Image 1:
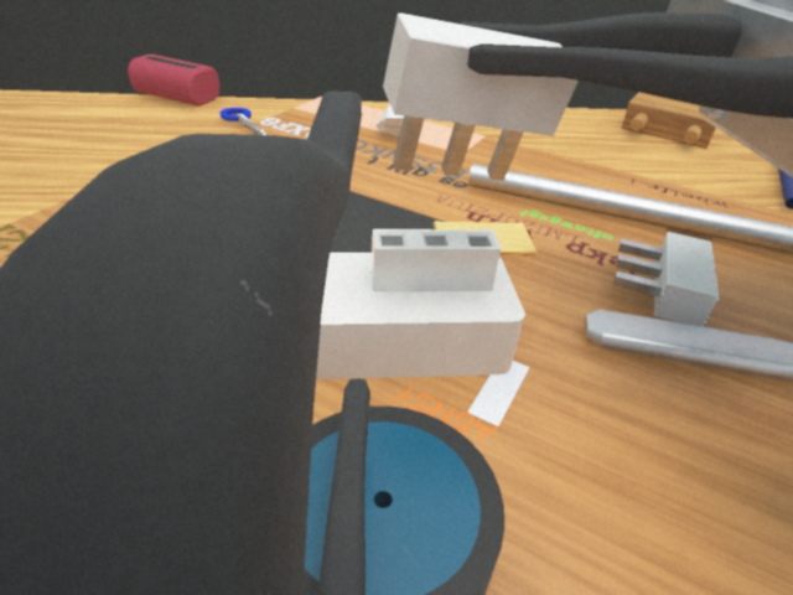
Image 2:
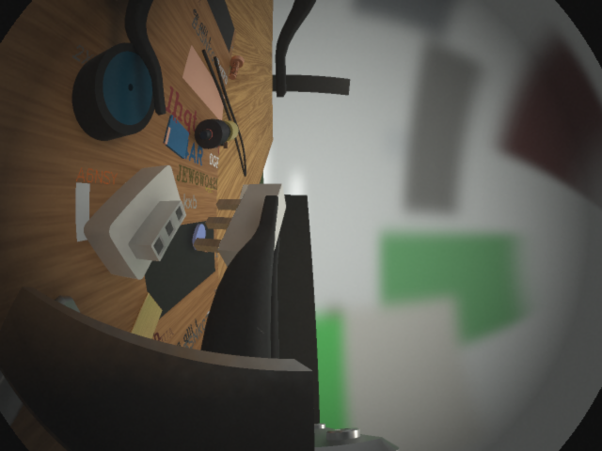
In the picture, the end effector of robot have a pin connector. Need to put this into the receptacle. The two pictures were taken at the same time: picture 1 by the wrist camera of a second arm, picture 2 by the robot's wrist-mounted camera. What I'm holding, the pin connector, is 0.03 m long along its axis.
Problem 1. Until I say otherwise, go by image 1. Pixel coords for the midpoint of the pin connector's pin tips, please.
(449, 171)
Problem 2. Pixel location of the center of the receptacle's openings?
(436, 239)
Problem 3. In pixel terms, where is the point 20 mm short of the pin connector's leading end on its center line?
(475, 90)
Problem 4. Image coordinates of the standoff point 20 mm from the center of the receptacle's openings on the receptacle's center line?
(444, 169)
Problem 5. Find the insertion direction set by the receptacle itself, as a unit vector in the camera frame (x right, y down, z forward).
[-0.06, 0.79, 0.61]
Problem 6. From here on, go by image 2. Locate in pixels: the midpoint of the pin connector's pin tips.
(208, 222)
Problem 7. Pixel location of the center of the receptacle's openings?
(170, 228)
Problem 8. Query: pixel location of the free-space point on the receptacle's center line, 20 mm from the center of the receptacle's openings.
(207, 229)
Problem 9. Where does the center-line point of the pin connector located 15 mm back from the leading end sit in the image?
(239, 223)
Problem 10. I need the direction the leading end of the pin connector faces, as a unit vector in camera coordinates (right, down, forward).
[-0.98, -0.04, 0.18]
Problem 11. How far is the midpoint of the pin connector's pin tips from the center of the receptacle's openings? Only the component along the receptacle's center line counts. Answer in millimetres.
21.4 mm
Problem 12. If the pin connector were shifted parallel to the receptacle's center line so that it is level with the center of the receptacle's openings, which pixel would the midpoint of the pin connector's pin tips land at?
(167, 222)
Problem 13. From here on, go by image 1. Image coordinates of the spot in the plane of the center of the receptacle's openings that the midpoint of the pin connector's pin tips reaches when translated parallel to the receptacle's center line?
(440, 247)
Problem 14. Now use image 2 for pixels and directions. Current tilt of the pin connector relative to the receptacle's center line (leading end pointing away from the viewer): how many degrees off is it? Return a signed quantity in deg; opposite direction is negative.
11
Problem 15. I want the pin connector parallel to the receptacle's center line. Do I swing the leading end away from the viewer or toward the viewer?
Toward
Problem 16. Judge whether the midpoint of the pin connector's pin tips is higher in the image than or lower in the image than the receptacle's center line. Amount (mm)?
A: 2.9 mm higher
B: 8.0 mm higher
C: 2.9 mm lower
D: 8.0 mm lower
A
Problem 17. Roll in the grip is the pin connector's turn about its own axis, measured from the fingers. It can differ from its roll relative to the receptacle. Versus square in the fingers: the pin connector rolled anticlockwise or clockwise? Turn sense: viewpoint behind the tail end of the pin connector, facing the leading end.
Anticlockwise
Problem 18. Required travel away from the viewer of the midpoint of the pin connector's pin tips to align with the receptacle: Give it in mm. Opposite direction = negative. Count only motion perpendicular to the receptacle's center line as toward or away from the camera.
3.0
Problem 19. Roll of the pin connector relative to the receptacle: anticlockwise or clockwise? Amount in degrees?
6° anticlockwise
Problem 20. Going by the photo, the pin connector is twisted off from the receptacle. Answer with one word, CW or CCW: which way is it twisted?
CCW
